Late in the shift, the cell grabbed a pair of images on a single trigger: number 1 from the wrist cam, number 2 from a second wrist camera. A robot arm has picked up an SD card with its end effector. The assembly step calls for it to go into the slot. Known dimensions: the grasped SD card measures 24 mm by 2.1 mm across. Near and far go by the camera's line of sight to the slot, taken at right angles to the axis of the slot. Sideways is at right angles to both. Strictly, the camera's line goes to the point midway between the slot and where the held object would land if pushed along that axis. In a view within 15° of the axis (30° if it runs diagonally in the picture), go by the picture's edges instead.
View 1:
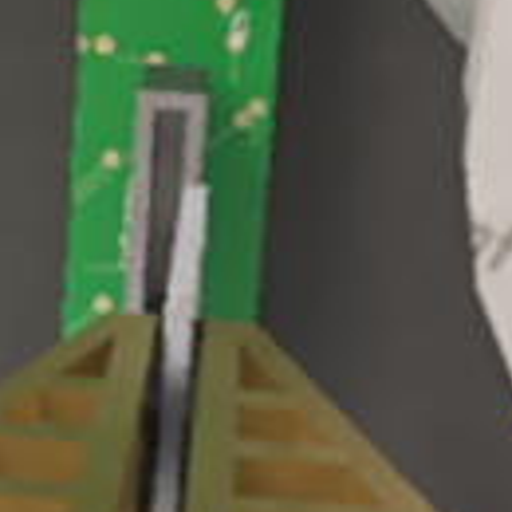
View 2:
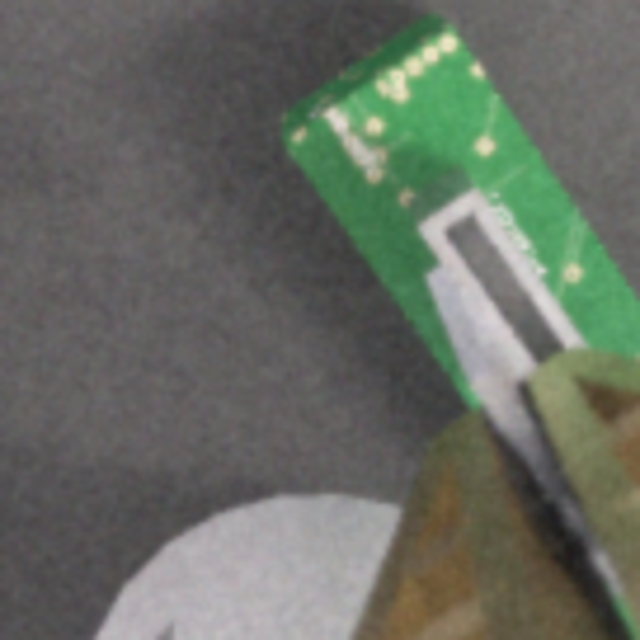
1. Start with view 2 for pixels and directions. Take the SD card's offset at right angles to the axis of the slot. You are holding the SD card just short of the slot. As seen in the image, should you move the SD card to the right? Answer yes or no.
Yes
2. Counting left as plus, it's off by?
3.8 mm
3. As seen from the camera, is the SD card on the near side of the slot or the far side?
near
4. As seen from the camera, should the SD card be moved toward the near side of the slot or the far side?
far
